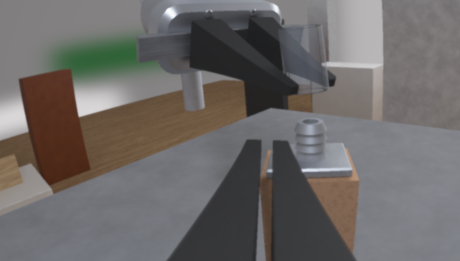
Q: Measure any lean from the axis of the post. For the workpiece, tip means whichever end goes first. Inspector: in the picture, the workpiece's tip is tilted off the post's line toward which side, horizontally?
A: Right

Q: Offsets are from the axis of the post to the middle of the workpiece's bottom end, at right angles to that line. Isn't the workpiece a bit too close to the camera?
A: No

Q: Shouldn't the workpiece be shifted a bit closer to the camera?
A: Yes

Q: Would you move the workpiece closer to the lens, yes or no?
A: Yes

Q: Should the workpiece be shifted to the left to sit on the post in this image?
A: No

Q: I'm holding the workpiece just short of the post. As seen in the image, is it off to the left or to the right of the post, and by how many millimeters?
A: To the left, 1 mm

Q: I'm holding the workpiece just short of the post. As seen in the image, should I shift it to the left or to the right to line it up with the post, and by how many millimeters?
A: To the right, 1 mm

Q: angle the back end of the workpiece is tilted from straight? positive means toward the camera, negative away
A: -3.2°
